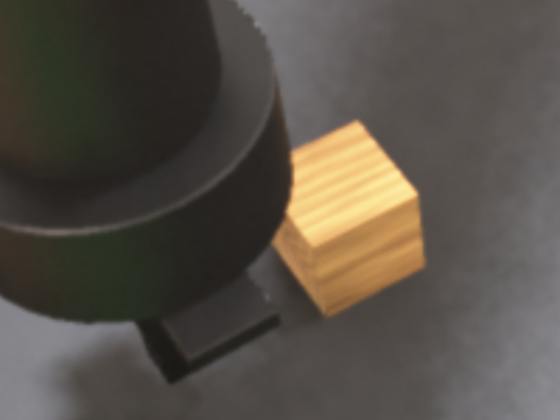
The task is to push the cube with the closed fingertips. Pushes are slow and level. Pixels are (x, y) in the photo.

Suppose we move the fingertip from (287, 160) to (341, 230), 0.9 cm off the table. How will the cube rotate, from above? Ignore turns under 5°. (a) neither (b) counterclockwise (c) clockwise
a
